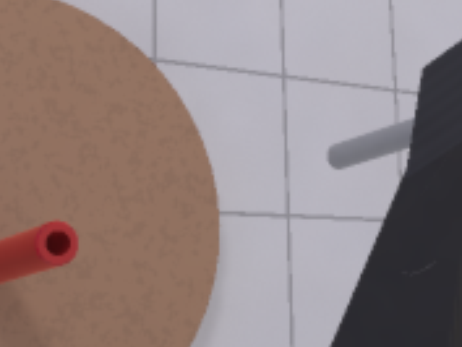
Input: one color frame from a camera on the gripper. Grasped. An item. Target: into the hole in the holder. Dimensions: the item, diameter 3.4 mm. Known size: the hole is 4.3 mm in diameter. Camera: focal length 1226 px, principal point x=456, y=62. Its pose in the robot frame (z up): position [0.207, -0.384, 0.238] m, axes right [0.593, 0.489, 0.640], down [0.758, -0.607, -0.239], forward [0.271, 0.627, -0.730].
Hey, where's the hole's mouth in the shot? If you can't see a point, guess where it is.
x=58, y=243
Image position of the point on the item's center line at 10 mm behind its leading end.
x=382, y=142
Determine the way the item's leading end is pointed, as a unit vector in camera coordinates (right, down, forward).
[-0.64, 0.24, 0.73]
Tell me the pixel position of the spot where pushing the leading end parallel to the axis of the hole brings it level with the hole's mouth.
x=107, y=230
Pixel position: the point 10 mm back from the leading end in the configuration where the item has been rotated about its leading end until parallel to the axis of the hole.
x=382, y=142
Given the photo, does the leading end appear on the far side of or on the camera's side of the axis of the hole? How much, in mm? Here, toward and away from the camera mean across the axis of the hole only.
Far side, 8.9 mm
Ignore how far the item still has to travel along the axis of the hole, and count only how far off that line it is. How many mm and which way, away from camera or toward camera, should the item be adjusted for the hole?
8.9 mm toward the camera.
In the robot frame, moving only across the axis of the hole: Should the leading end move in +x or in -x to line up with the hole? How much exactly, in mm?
-x, 4.5 mm
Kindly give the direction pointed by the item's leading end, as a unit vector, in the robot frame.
[0.00, 0.00, -1.00]
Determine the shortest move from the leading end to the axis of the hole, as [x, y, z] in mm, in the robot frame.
[-4.5, -7.6, 0.0]
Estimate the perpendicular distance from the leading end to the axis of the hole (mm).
8.9 mm
